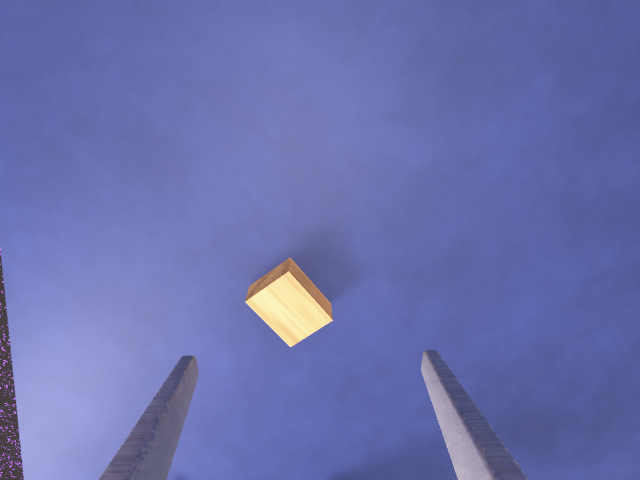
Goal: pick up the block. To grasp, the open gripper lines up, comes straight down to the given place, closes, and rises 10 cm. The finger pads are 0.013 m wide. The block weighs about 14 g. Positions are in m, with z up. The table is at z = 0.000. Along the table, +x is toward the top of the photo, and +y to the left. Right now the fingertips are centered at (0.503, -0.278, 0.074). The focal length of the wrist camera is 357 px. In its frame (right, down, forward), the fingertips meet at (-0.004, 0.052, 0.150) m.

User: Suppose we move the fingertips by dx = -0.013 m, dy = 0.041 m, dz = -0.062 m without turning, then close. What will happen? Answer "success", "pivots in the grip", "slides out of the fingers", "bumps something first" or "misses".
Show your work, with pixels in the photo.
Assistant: Open fingertips: (159, 307) and (319, 304)
Their height above the table: 0.012 m
Way in: a finger hits the block at (326, 316).
Answer: bumps something first

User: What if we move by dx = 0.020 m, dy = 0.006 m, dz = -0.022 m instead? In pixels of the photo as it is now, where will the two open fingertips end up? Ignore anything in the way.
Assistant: (192, 295) and (400, 292)

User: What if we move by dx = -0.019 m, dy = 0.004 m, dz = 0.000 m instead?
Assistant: (193, 399) and (408, 393)

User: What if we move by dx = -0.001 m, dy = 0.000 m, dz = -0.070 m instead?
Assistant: (230, 282) and (387, 280)

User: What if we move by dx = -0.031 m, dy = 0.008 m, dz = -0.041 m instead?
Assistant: (211, 356) and (380, 352)
